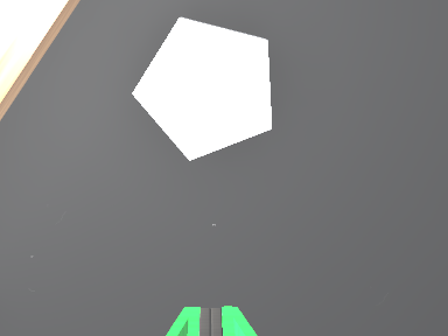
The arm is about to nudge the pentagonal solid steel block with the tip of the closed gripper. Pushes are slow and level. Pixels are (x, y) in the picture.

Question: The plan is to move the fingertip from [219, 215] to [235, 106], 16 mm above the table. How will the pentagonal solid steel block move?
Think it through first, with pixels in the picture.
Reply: In the picture, it goes mostly up.
The center of mass is at [208, 86].
The push's line passes right of the center of mass.
Pushing up, right of the center of mass, turns it counterclockwise.
Answer: It slides, and turns counterclockwise by about 10° (seen from above).
